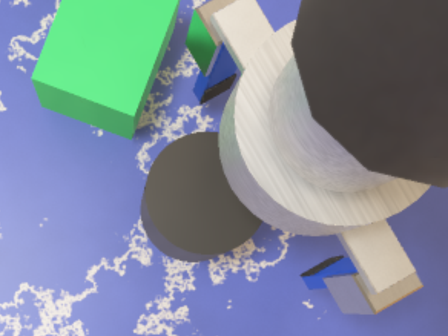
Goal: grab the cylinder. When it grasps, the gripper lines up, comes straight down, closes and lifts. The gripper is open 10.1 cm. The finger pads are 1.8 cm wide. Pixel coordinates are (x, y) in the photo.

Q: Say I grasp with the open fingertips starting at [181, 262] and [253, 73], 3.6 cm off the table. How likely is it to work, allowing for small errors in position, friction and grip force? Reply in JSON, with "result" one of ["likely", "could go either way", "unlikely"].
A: {"result": "likely"}
